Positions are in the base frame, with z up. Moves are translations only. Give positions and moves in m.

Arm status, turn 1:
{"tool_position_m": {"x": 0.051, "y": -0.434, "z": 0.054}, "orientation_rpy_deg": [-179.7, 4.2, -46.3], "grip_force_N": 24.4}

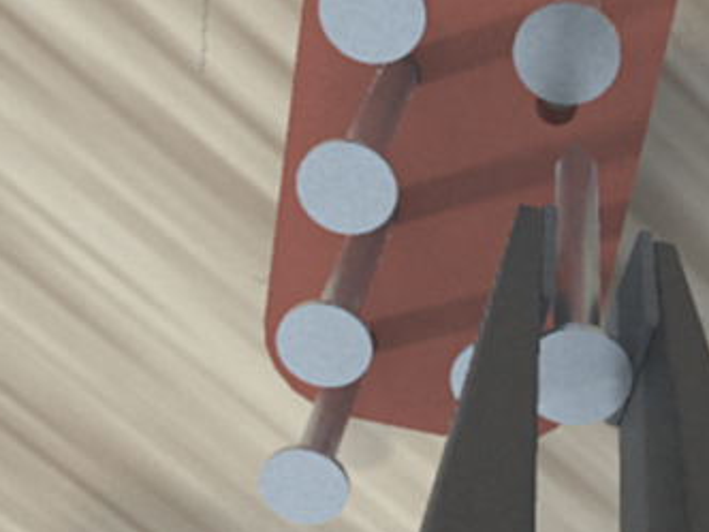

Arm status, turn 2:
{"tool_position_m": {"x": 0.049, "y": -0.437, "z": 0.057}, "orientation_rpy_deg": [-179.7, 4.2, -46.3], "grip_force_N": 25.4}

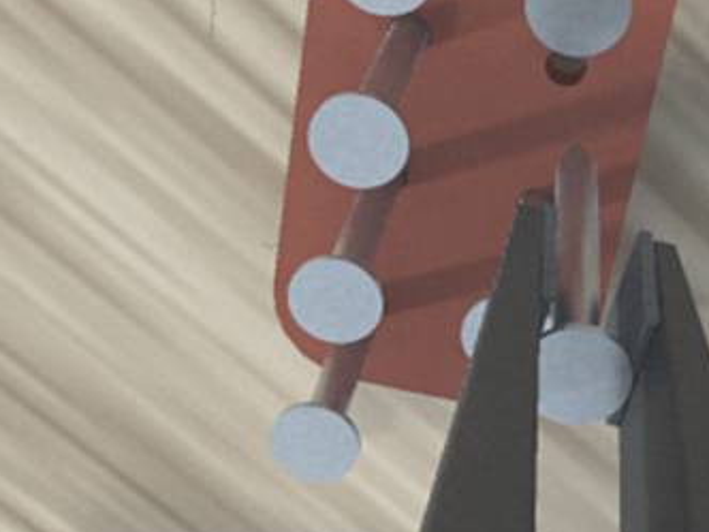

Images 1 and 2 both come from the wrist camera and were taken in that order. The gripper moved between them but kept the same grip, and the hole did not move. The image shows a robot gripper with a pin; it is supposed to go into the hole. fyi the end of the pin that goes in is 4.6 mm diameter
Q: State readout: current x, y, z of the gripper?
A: {"x": 0.049, "y": -0.437, "z": 0.057}
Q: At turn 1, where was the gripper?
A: {"x": 0.051, "y": -0.434, "z": 0.054}
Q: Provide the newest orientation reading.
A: [-179.7, 4.2, -46.3]
